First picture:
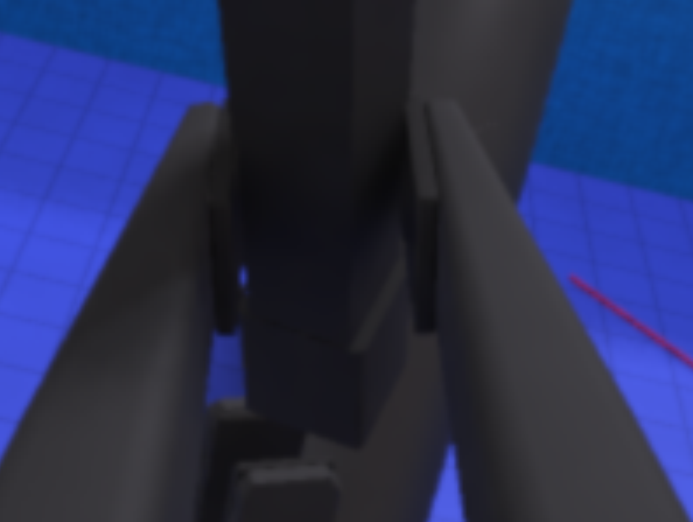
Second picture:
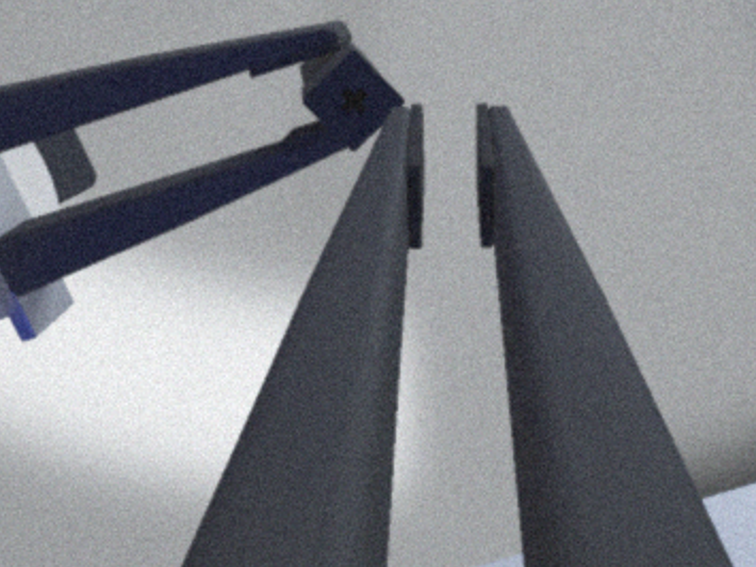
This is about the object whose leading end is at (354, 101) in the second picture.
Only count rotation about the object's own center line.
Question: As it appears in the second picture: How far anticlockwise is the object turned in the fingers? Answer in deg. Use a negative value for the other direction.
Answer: 24

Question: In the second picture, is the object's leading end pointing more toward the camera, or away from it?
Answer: Toward
